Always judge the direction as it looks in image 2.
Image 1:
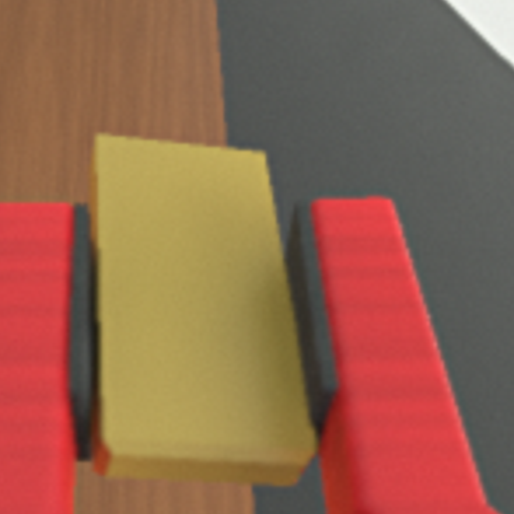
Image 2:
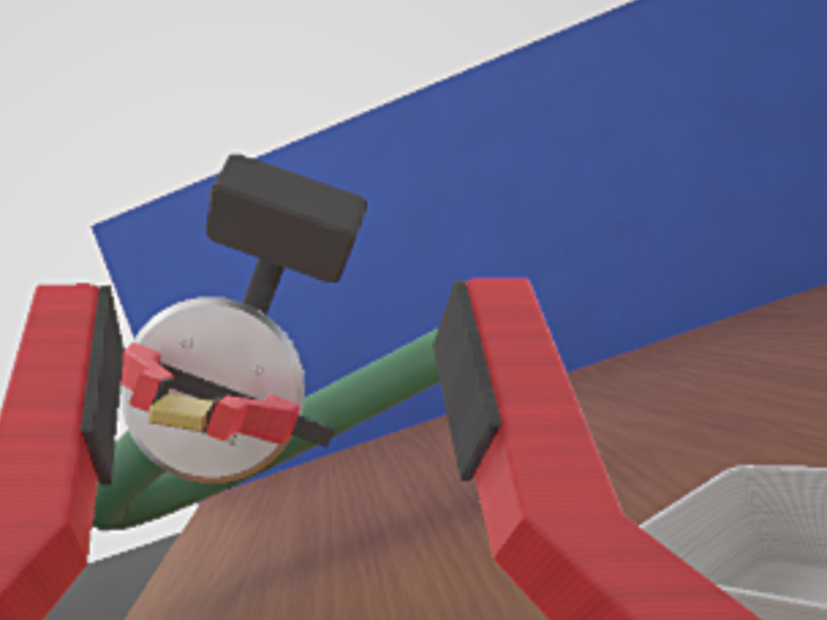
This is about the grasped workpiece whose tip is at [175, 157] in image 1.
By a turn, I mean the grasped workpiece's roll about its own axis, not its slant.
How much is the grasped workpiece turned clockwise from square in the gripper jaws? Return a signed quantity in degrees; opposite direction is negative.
-11

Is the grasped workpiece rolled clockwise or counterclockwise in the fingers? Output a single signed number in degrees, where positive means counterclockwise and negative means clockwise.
11
